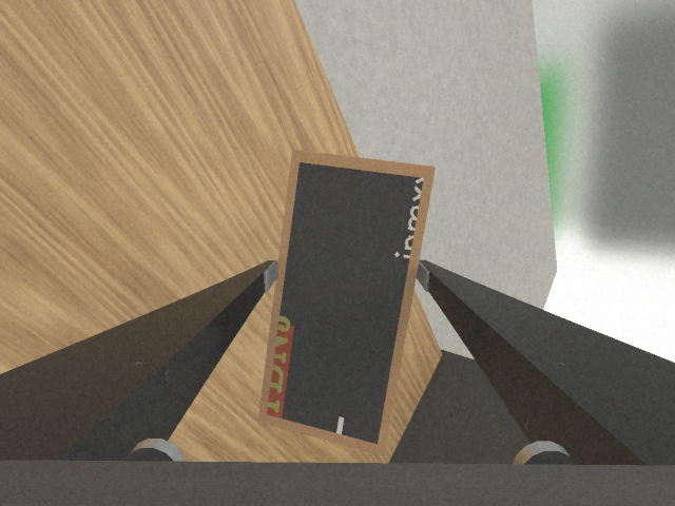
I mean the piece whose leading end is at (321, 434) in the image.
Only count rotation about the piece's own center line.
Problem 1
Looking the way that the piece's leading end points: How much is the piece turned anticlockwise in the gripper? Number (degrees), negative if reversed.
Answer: -11
